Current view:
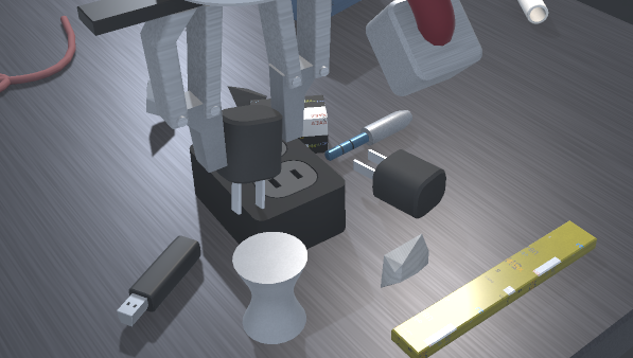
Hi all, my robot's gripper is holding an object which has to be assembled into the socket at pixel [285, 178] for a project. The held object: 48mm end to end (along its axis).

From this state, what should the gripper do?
Swing the object's rear end 4.8° to the left and 15.6° toward the viewer, pivoting on its tip. Shift the object 19.0 mm to the right and 24.3 mm away from the viewer. Then guide it straight in.

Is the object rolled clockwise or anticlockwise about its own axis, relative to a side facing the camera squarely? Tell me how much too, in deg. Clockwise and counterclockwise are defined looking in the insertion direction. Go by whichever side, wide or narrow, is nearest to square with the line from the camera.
Anticlockwise, 29.6°
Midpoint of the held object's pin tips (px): [248, 209]
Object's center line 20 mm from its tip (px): [248, 170]
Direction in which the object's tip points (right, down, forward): [-0.06, 0.95, 0.30]
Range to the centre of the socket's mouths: 42.8 cm
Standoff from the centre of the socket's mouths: 2.0 mm
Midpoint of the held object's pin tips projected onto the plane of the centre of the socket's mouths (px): [248, 212]
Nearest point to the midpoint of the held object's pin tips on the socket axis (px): [285, 175]
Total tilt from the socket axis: 16.3°
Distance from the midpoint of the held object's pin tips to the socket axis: 30.9 mm
